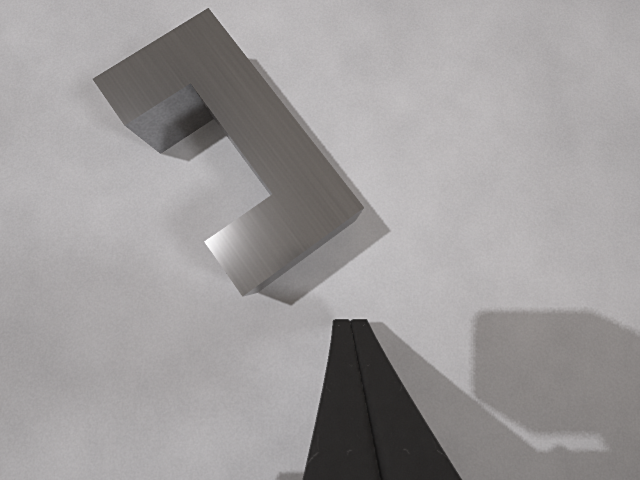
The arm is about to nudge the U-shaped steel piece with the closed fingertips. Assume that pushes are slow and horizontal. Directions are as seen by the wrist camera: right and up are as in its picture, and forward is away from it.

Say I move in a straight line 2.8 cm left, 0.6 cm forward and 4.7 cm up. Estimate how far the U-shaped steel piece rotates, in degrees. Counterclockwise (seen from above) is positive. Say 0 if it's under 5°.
0

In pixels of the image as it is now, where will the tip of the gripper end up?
(266, 187)

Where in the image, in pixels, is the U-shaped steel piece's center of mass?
(243, 148)

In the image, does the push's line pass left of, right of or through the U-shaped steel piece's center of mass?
Through it
